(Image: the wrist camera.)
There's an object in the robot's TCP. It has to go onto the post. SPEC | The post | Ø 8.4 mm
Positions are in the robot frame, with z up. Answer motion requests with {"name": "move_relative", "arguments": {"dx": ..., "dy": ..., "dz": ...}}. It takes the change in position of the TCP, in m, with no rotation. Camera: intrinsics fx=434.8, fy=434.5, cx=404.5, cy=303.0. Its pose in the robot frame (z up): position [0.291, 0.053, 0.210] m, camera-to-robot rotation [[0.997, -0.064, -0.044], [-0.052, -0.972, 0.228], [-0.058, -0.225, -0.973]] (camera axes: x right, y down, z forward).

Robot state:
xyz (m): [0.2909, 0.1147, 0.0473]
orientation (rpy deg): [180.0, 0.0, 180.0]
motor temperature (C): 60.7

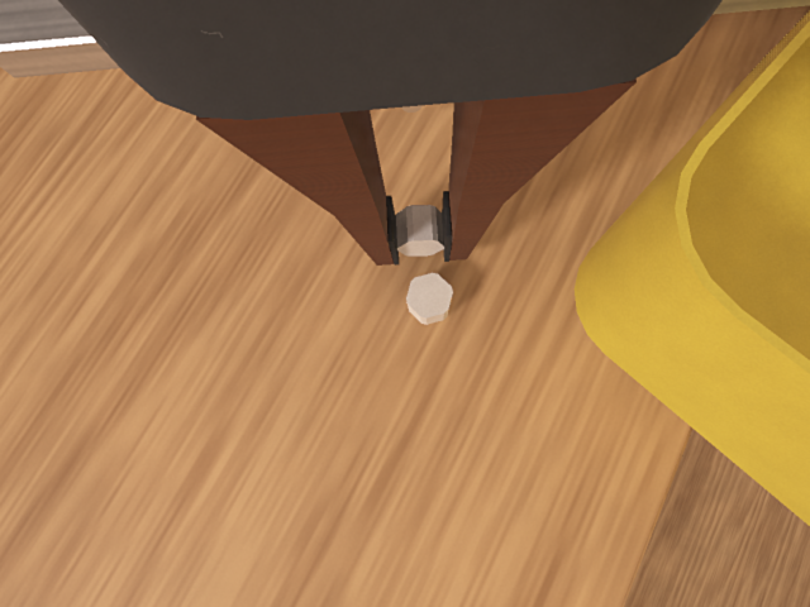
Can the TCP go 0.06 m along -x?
{"name": "move_relative", "arguments": {"dx": -0.0600, "dy": 0.0000, "dz": 0.0000}}

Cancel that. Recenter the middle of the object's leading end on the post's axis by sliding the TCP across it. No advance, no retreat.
{"name": "move_relative", "arguments": {"dx": 0.0000, "dy": 0.0000, "dz": -0.0001}}
